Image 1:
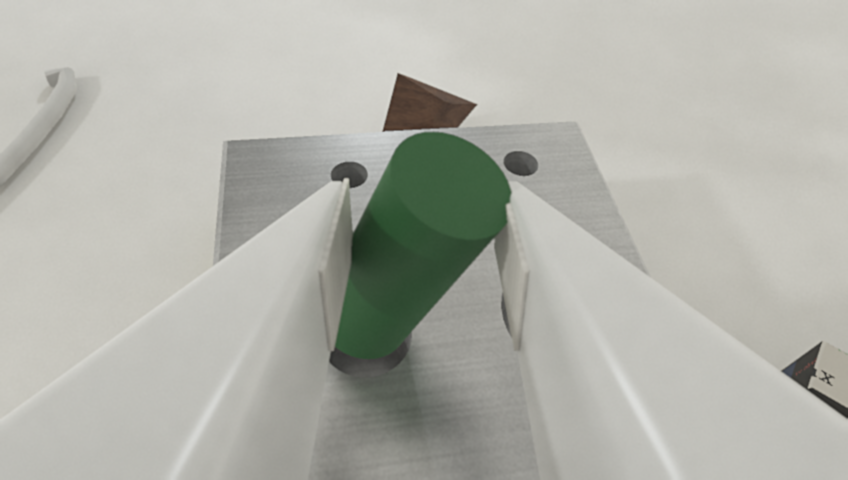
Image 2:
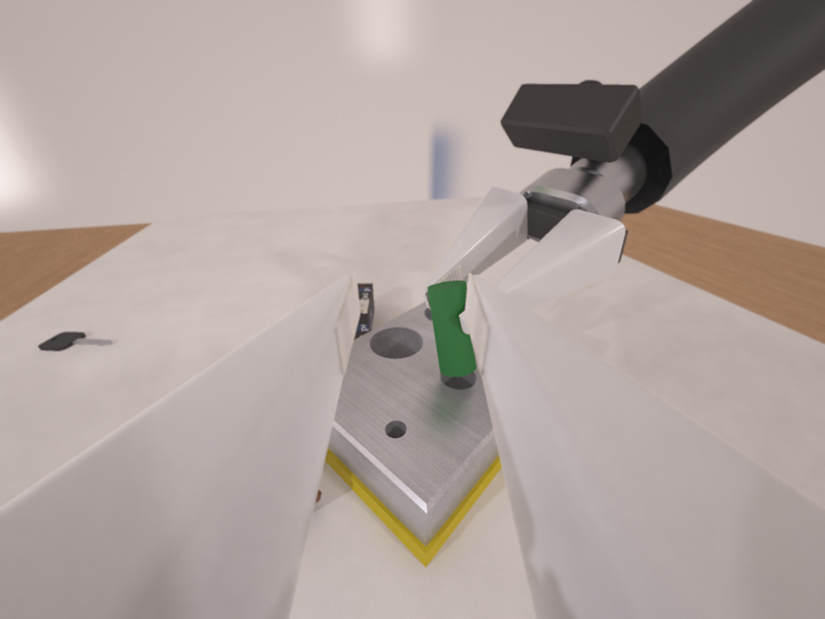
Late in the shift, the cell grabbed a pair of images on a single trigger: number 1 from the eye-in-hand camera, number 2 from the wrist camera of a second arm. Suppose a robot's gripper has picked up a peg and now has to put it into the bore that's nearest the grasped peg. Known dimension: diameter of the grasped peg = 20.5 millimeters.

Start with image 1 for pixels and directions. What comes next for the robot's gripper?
Swing the peg's tail end 17° to the left and 4° further from the camera, pivoting on its tip. Shift the peg 0.1 cm nearer to the camera. Then guide it straight in.

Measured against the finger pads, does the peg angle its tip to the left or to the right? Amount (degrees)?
22° left
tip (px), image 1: (364, 314)
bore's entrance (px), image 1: (366, 334)
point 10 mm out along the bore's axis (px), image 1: (365, 312)
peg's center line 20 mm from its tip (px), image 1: (394, 270)
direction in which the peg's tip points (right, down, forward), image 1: [-0.37, 0.52, 0.77]
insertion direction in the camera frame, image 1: [-0.07, 0.60, 0.80]
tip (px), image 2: (457, 368)
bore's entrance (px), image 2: (458, 376)
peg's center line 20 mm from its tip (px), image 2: (453, 334)
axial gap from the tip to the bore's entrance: 0.7 cm
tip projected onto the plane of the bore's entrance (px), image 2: (457, 377)
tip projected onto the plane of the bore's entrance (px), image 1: (365, 329)

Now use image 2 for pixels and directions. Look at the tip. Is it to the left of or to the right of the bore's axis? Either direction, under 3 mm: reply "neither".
neither

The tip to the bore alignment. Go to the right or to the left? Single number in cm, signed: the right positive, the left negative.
0.1

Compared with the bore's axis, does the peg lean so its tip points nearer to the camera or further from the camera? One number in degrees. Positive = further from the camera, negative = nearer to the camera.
-14

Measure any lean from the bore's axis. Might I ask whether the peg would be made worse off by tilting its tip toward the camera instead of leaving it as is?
Yes
